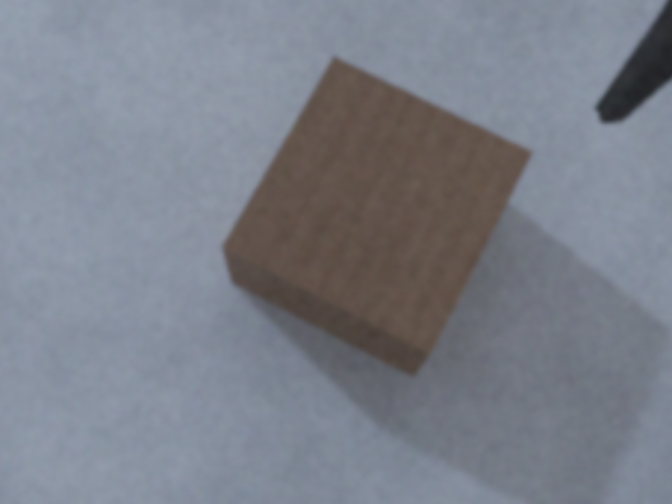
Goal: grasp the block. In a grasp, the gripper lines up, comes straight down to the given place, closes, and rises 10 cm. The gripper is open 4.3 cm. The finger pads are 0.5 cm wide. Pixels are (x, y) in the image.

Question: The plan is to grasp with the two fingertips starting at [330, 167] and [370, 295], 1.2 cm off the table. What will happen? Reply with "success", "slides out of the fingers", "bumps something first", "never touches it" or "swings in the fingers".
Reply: bumps something first
